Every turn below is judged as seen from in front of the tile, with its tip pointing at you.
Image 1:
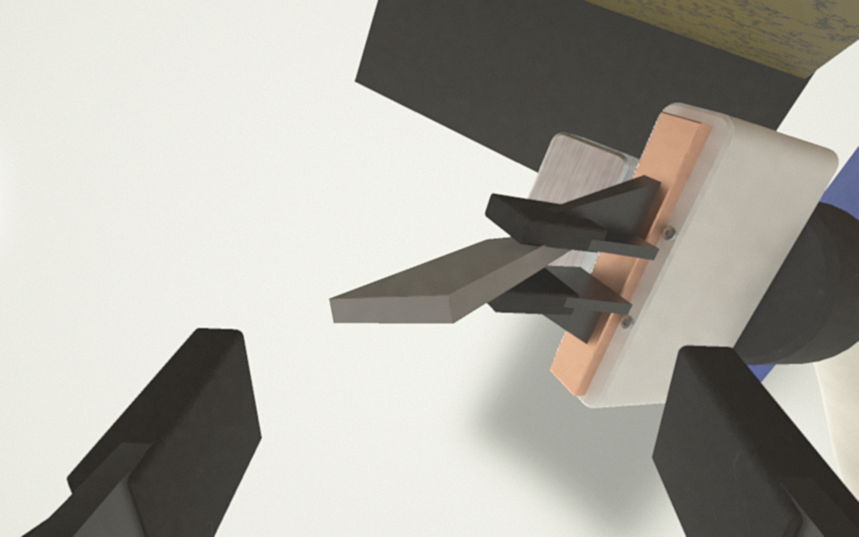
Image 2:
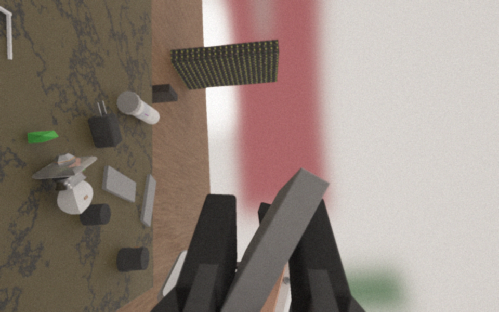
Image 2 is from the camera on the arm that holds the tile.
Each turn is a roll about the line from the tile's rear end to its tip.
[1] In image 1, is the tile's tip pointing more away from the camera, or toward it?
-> Toward
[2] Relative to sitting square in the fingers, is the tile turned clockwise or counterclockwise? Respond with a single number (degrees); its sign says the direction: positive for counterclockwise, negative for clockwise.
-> 28
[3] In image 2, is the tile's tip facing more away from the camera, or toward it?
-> Away
